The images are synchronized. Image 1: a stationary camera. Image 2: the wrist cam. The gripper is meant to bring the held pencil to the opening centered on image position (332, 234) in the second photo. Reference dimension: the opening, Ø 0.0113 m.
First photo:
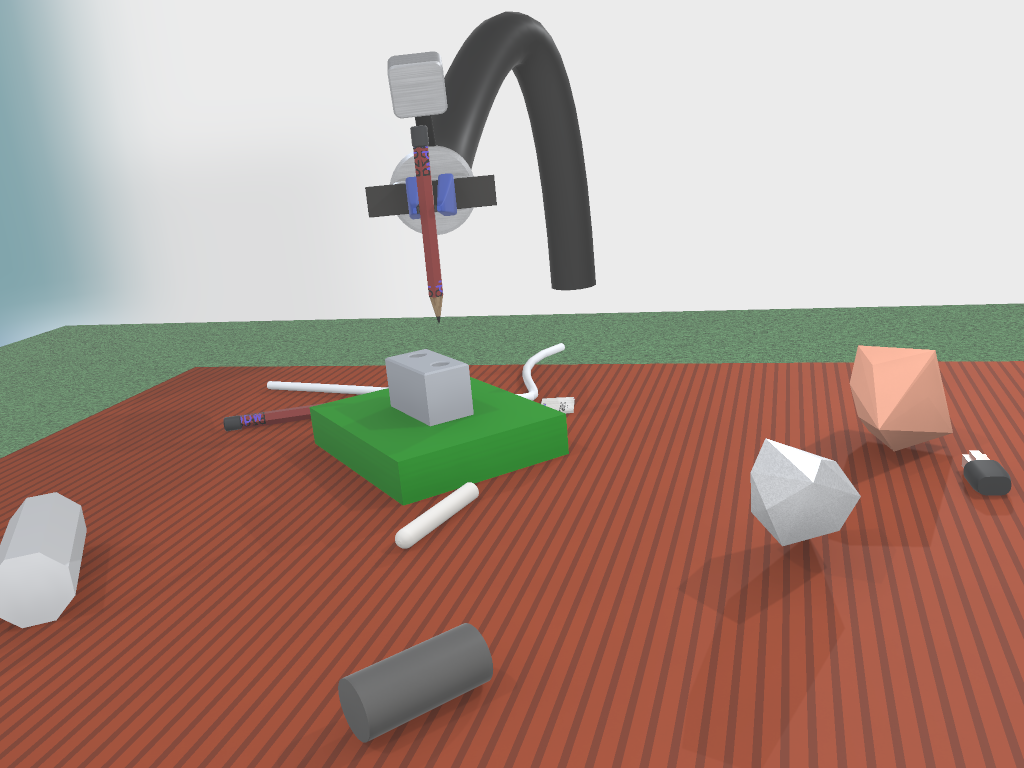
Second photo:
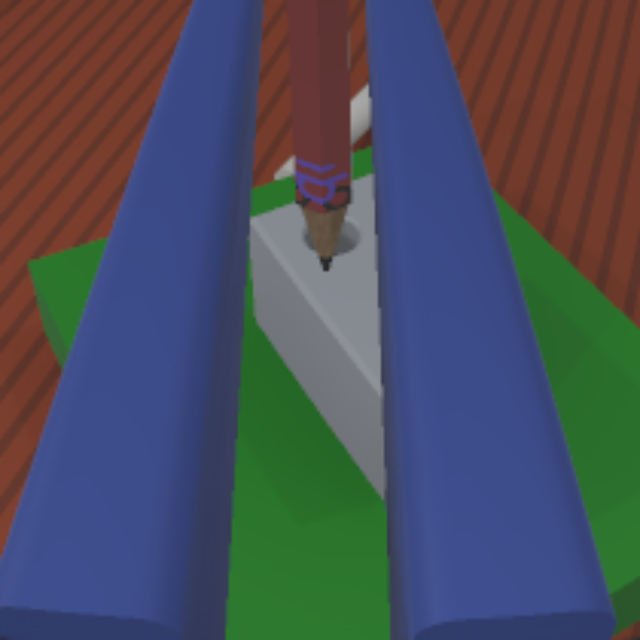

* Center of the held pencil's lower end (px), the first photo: (438, 322)
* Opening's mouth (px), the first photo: (440, 363)
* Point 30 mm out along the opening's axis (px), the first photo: (434, 317)
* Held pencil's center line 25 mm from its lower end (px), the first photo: (435, 285)
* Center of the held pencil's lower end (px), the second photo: (326, 269)
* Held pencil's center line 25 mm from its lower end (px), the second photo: (323, 161)
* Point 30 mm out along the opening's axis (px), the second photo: (330, 122)
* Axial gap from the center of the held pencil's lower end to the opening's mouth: 20 mm
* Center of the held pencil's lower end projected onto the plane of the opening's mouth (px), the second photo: (327, 341)
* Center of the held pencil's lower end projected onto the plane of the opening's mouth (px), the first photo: (442, 352)

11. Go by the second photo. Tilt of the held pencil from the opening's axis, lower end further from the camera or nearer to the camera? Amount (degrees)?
1° nearer

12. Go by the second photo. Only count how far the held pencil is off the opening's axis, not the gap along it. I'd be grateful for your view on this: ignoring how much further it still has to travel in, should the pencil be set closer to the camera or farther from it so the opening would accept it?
farther

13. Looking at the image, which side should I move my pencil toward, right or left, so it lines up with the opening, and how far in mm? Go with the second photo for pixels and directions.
Right, 1 mm

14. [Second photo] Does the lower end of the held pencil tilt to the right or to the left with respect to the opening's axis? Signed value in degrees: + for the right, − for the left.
0
